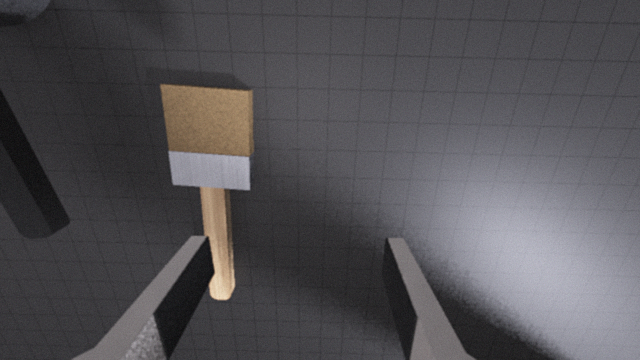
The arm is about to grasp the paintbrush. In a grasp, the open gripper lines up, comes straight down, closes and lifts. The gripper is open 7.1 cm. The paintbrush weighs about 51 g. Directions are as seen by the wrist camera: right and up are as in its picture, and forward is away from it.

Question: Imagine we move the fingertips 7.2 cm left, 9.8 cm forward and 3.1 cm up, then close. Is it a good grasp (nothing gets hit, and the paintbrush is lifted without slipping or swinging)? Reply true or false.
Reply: true
